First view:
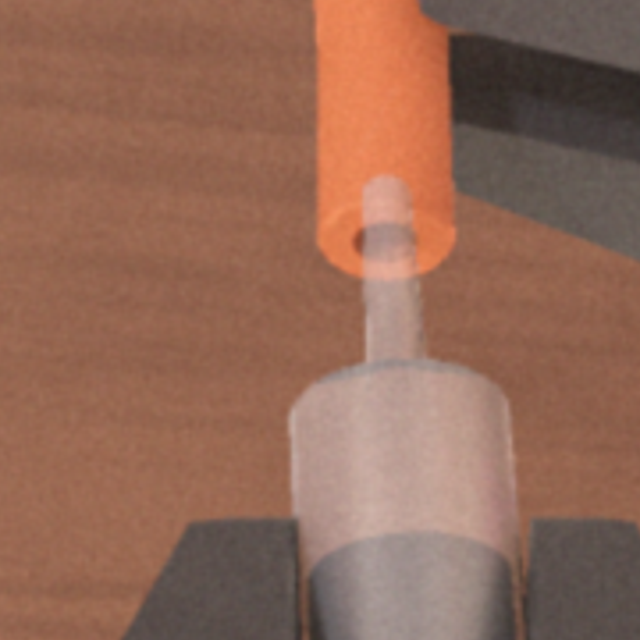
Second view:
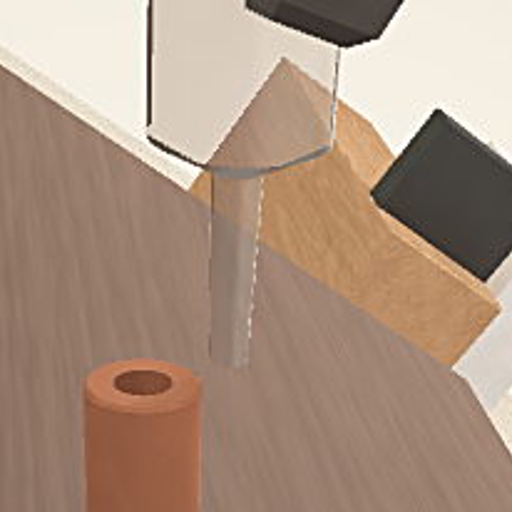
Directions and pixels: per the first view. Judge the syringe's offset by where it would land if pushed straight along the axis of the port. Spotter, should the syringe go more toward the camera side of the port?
No
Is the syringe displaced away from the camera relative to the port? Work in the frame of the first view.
No
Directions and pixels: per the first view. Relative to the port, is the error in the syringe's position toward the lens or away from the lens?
Toward the lens
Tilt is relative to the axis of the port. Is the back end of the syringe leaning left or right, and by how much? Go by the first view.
Right, 2°
